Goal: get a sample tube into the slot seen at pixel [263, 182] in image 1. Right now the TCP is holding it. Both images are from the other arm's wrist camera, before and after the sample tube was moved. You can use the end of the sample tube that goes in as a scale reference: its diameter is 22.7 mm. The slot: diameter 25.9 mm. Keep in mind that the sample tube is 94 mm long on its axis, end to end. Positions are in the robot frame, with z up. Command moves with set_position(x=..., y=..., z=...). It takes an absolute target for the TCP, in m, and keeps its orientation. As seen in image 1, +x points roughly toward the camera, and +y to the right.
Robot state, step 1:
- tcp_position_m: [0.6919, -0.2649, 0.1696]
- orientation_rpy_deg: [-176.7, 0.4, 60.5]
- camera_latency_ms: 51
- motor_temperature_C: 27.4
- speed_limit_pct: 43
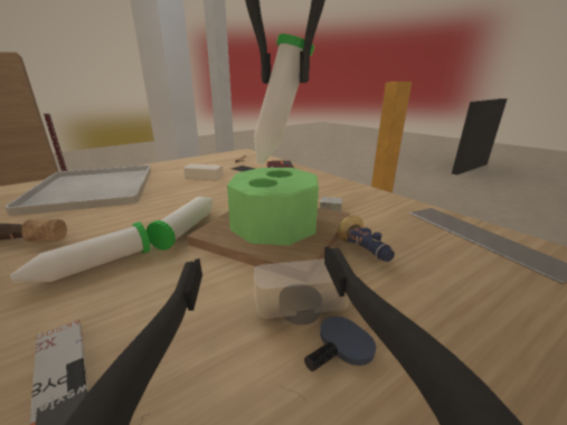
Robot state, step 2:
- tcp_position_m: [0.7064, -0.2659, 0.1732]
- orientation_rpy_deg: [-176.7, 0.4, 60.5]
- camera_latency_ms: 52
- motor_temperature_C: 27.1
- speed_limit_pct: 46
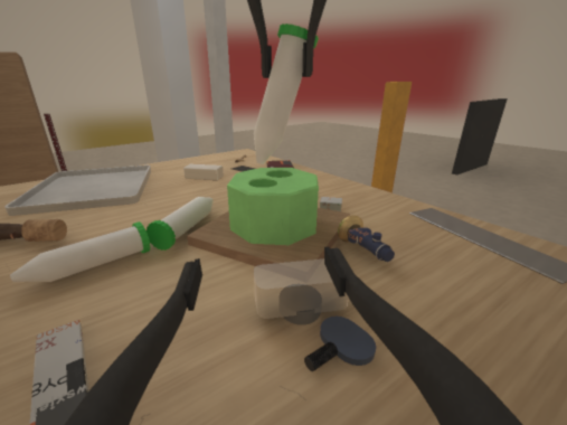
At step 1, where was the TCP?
[0.6919, -0.2649, 0.1696]
